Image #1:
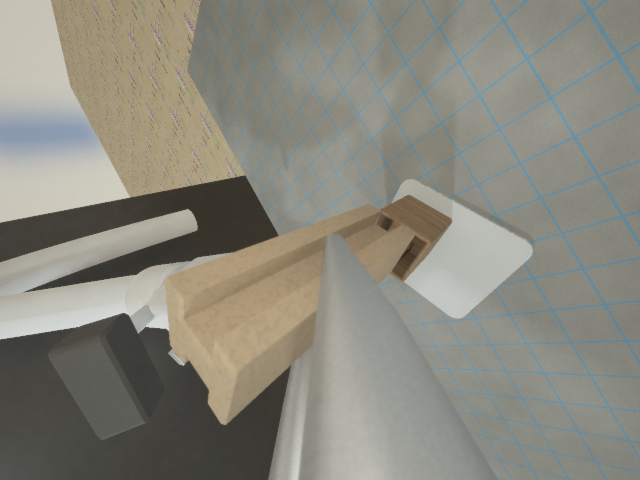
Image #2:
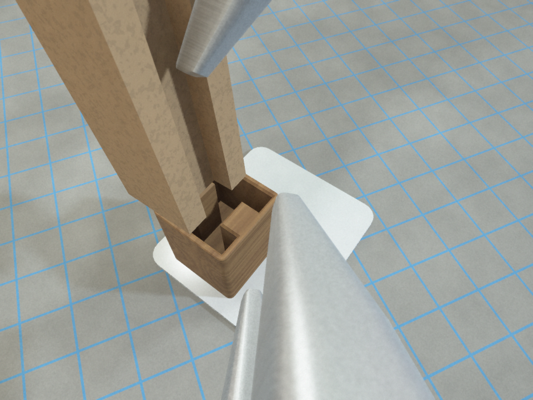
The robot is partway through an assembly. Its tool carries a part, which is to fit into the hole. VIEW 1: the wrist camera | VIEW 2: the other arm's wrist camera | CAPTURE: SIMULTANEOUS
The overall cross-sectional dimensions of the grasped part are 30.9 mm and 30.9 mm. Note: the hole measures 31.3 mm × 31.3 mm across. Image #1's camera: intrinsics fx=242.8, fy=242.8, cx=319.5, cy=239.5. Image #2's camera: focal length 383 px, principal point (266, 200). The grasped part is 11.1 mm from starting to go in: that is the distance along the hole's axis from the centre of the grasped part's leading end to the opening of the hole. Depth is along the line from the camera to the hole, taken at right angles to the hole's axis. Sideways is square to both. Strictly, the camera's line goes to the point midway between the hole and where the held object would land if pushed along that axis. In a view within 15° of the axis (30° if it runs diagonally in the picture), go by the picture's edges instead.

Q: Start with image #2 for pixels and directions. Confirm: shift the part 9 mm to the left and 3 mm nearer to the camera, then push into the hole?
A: Not yet. That move goes the wrong way. Swing the part's rear end 3° to the right and 4° nearer to the camera, pivoting on its leading end. Shift the part 9 mm to the right and 3 mm nearer to the camera. Then push it straight in.
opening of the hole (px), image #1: (390, 247)
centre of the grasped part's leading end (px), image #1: (380, 238)
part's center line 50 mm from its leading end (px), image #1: (330, 270)
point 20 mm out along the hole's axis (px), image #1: (375, 259)
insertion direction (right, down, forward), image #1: [0.66, -0.35, 0.67]
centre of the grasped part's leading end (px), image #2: (188, 186)
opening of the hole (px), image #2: (217, 202)
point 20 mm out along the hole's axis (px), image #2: (211, 172)
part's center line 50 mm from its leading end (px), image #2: (145, 70)
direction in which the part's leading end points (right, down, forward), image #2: [0.06, 0.59, 0.81]
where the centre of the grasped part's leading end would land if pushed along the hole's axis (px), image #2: (192, 201)
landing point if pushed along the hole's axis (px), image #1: (389, 232)

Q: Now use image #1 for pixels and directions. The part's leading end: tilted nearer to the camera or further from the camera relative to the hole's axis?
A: further
